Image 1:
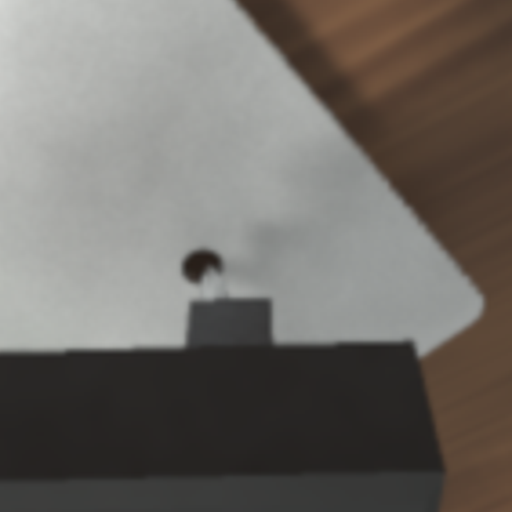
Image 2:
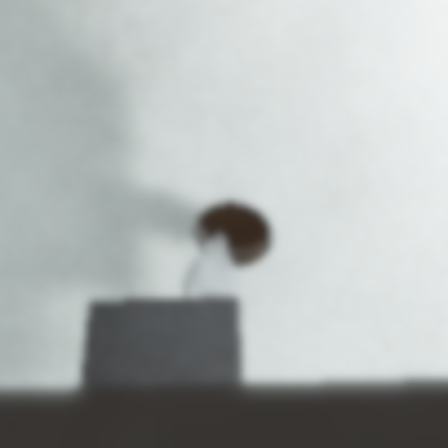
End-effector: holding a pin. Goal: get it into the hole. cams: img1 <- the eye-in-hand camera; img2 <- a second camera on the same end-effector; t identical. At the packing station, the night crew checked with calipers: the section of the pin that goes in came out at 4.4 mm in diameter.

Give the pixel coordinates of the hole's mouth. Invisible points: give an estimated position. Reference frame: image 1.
(202, 267)
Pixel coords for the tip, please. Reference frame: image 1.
(209, 266)
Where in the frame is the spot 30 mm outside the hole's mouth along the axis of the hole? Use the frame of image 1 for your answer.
(224, 390)
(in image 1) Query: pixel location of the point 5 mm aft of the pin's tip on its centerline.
(212, 284)
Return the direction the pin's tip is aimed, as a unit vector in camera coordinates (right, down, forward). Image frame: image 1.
[-0.13, -0.63, 0.76]
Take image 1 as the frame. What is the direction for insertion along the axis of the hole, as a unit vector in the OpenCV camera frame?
[-0.13, -0.63, 0.76]
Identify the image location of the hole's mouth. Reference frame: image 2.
(233, 235)
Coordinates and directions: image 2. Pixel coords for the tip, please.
(220, 235)
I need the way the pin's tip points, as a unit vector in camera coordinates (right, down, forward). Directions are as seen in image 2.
[0.14, -0.64, 0.76]
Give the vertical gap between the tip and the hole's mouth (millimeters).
0
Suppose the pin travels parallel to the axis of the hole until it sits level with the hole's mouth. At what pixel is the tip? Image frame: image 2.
(220, 234)
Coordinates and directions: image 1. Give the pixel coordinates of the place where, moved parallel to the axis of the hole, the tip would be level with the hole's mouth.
(209, 266)
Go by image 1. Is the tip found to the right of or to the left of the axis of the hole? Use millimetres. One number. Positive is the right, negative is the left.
1
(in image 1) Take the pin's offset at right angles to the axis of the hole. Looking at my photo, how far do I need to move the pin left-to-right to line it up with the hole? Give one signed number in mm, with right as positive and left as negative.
-1 mm
